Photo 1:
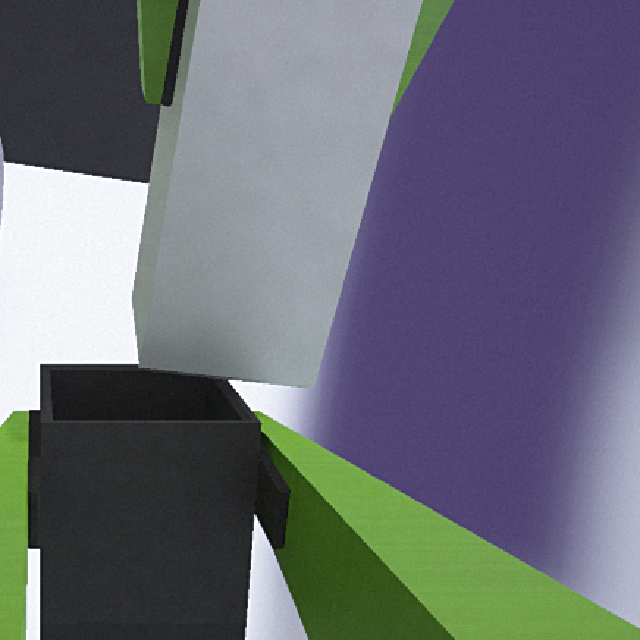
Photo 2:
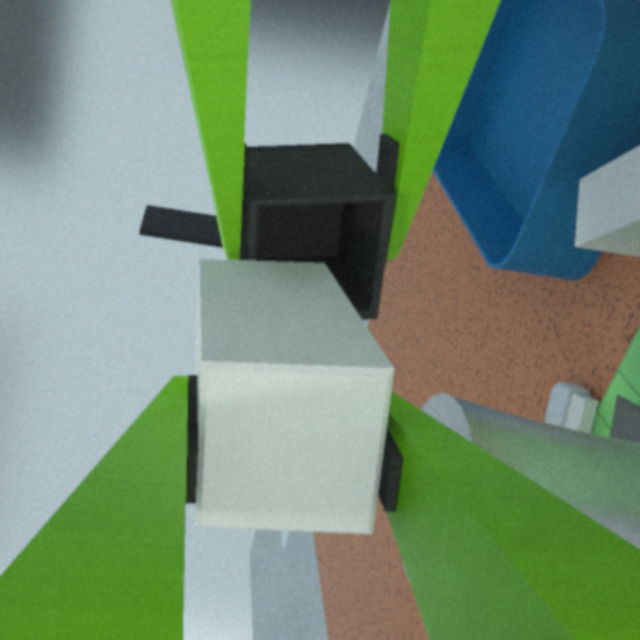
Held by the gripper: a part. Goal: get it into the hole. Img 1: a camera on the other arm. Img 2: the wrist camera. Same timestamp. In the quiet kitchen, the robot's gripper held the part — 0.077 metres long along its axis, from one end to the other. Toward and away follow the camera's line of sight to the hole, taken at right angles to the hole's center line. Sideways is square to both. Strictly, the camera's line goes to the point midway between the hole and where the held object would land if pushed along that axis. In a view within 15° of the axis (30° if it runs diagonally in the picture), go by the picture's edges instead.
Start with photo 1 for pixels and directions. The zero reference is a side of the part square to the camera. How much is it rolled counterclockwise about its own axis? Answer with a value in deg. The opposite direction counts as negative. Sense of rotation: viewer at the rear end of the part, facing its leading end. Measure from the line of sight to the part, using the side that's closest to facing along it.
13
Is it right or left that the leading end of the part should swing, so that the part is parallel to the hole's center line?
right
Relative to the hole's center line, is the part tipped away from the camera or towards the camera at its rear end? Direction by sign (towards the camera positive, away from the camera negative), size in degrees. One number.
11
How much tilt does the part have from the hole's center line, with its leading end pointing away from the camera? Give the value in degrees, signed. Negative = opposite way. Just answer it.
11
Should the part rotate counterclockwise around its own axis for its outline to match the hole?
yes
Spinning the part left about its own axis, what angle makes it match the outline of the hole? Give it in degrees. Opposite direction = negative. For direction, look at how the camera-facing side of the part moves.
-3
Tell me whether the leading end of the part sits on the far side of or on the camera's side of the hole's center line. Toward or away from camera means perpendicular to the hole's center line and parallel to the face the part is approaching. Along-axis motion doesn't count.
far side
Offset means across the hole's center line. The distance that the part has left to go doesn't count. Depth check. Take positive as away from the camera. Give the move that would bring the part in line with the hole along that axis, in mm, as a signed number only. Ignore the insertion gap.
-16.5
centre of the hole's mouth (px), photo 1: [138, 389]
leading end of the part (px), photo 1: [213, 343]
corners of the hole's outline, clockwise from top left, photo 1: [50, 365], [207, 365], [245, 418], [53, 418]
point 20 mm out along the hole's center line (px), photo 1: [141, 289]
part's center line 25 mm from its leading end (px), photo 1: [237, 230]
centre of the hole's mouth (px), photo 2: [318, 262]
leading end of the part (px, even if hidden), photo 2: [257, 318]
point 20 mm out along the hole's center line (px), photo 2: [336, 297]
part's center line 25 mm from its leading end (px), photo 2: [265, 350]
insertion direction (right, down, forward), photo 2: [-0.07, -0.50, 0.86]
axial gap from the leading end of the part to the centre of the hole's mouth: 5.9 mm
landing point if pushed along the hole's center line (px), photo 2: [254, 308]
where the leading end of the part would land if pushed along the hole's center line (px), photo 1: [212, 370]
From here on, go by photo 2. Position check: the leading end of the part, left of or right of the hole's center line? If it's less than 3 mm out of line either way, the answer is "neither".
left
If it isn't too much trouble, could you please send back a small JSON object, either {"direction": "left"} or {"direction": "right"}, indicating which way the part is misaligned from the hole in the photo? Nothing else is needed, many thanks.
{"direction": "left"}
